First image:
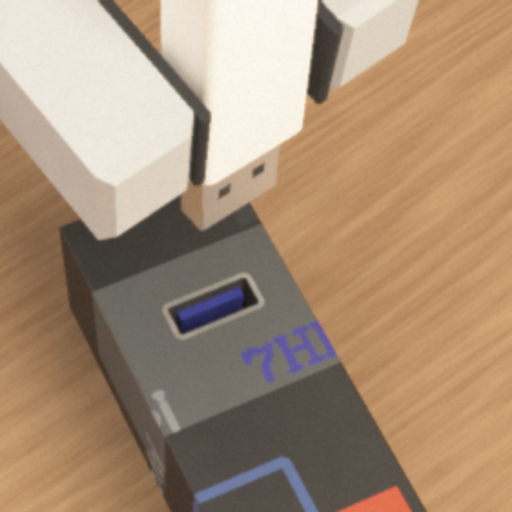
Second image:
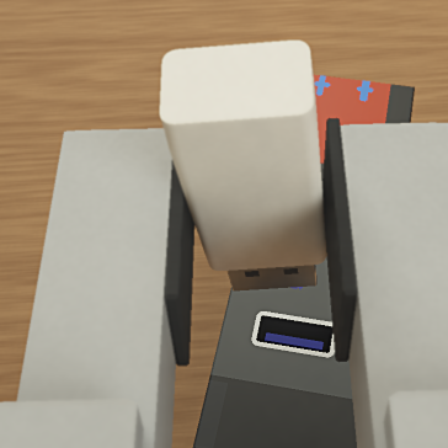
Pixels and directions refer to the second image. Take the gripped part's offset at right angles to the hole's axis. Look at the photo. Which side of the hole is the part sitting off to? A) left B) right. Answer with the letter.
A
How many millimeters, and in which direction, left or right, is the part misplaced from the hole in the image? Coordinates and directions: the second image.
2.7 mm, left
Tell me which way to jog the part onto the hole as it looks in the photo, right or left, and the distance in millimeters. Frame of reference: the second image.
Right, 2.7 millimeters
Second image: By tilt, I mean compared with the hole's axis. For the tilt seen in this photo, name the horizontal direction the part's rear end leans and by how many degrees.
Left, 3°
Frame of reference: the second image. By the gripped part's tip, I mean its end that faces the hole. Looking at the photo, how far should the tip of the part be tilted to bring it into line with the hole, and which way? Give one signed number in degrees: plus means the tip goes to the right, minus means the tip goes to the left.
-3°
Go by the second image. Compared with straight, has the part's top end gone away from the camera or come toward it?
Toward
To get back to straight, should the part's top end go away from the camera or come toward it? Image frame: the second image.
Away
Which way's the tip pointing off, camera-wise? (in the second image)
Away from the camera.
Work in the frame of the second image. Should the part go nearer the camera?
No
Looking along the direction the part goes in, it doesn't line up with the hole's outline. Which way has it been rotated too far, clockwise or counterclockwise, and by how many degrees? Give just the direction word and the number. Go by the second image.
counterclockwise 12
